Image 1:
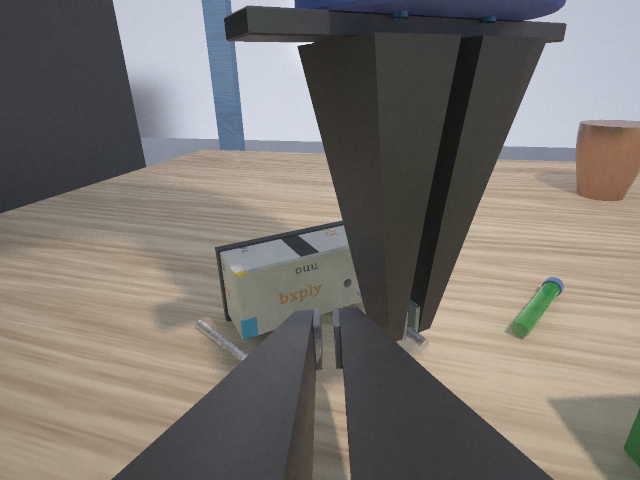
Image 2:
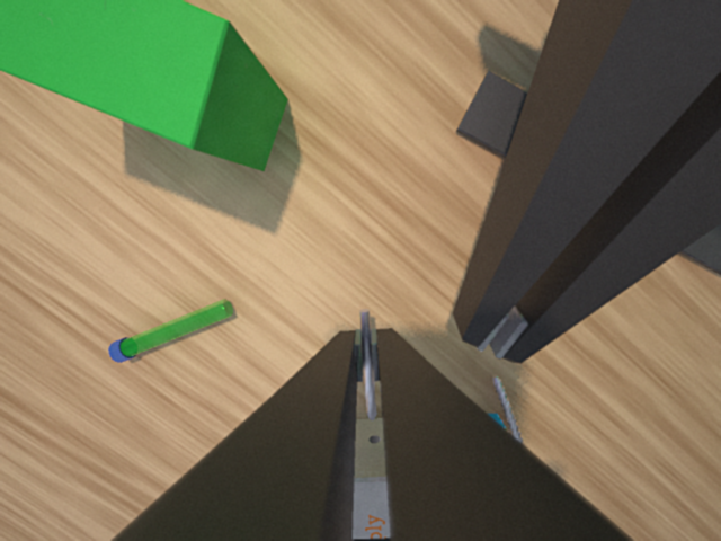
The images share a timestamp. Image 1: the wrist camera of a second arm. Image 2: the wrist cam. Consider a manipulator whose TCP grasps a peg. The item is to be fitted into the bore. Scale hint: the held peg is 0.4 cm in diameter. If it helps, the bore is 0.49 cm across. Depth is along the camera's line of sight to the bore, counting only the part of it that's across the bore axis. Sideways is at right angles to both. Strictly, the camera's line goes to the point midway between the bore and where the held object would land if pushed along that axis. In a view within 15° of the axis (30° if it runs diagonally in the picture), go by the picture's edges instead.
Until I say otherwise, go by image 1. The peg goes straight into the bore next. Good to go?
Yes. It's lined up and straight, so guide it straight in.

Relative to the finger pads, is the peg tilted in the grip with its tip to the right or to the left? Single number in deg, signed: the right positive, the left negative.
0

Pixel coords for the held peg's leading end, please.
x=358, y=291

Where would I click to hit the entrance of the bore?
x=347, y=283

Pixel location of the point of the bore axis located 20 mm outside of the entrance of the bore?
x=369, y=301

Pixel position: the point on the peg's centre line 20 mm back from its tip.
x=383, y=310

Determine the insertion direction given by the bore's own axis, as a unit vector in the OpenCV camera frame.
[-0.47, -0.34, 0.82]

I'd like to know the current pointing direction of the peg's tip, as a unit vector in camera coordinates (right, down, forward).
[-0.47, -0.34, 0.82]

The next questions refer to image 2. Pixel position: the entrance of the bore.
x=374, y=439

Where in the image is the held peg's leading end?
x=372, y=419

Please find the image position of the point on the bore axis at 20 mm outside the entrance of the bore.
x=371, y=396

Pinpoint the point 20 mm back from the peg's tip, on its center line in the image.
x=369, y=375

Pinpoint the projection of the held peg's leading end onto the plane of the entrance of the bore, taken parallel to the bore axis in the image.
x=373, y=439

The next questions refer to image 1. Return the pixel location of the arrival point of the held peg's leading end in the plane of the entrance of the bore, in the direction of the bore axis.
x=348, y=282
